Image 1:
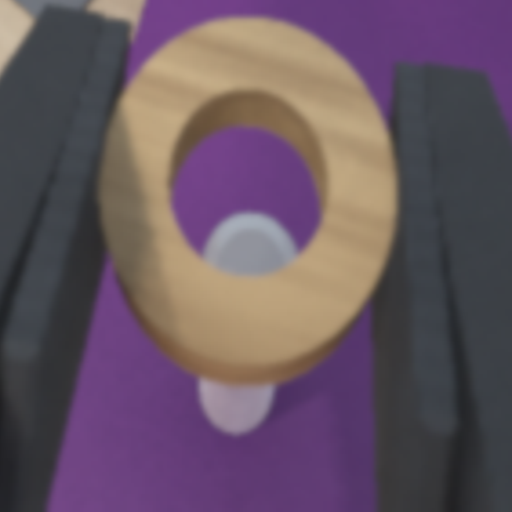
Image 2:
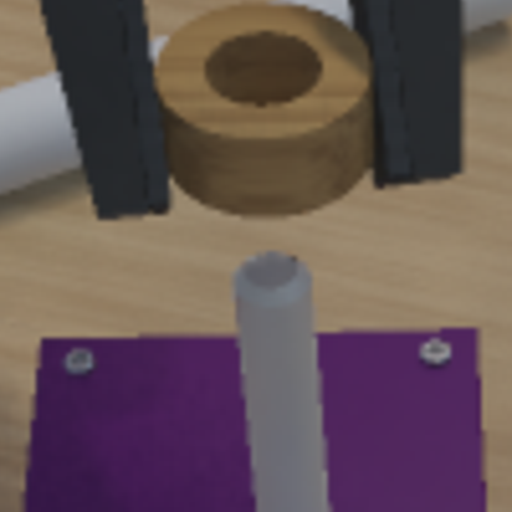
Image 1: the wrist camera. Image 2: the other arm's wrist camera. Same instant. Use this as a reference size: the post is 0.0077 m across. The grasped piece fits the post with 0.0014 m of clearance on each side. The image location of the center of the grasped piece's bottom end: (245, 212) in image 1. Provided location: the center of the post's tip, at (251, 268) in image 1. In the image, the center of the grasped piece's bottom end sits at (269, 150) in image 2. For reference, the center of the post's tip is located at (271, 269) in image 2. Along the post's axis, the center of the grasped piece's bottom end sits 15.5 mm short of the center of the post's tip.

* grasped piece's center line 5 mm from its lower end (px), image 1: (246, 195)
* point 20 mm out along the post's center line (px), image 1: (258, 208)
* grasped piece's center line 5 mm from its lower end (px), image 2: (266, 107)
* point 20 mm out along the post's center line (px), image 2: (256, 108)
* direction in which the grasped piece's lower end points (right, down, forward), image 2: [-0.04, 0.65, 0.76]
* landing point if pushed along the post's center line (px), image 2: (280, 272)
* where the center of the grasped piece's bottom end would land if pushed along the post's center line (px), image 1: (241, 257)

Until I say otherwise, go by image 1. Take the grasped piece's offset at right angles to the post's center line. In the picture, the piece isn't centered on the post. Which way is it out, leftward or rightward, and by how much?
Leftward, 0.8 mm

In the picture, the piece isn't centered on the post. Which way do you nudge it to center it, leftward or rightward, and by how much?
Rightward, 0.8 mm

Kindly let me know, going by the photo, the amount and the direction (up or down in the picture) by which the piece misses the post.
Up, 0.7 mm

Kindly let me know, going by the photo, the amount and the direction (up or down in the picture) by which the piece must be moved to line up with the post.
Down, 0.7 mm
